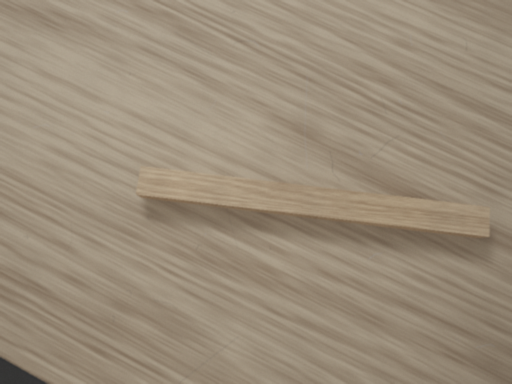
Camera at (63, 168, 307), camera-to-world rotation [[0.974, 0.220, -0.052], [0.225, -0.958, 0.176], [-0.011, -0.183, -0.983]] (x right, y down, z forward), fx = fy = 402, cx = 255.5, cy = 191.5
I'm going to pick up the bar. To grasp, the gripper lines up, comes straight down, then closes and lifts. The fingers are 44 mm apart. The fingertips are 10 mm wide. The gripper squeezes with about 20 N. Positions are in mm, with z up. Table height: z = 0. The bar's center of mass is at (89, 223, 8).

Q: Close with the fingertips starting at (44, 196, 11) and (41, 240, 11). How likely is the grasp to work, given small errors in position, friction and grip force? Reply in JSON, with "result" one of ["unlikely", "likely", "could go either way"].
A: {"result": "likely"}
